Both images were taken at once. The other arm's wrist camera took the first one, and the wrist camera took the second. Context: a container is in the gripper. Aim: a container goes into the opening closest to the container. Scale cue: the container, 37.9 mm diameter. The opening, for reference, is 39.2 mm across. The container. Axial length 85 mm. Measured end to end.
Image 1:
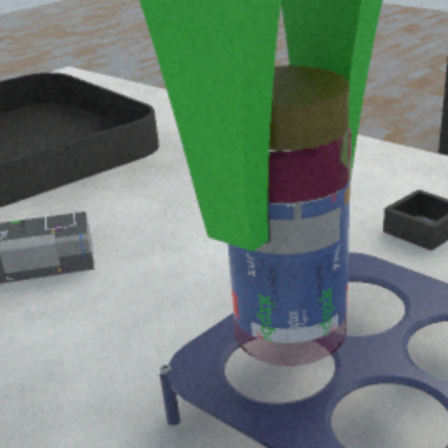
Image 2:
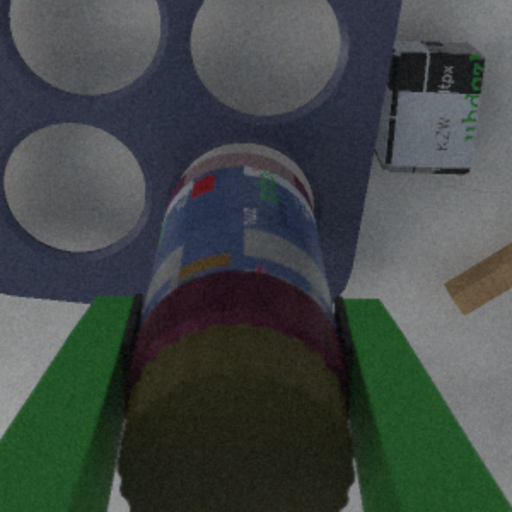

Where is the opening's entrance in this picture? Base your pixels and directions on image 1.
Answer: (279, 362)
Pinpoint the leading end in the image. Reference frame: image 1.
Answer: (291, 335)
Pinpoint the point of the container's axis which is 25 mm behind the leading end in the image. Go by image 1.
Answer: (289, 272)
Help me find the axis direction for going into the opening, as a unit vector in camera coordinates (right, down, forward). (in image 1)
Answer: [0.01, 0.82, 0.58]
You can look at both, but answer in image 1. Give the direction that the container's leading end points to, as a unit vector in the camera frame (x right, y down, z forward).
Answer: [0.01, 0.82, 0.58]
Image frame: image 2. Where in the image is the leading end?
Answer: (239, 217)
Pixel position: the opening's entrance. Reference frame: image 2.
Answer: (243, 210)
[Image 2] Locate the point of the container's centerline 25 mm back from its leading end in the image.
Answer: (239, 267)
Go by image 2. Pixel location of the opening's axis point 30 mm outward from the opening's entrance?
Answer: (243, 266)
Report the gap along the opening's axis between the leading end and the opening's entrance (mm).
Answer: 13
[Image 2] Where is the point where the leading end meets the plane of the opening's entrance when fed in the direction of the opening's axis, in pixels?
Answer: (240, 195)
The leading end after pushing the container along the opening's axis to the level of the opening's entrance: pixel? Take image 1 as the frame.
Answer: (291, 365)
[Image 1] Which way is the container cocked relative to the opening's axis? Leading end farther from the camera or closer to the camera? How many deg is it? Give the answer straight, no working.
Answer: 0°
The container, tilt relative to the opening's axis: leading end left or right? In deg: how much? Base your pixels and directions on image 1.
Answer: 0°
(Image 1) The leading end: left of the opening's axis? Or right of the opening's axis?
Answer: right
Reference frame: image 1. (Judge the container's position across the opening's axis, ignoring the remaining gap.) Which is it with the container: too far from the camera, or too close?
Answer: Too close to the camera, 2 mm.
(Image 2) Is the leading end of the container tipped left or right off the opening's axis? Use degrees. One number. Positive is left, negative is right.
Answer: 0
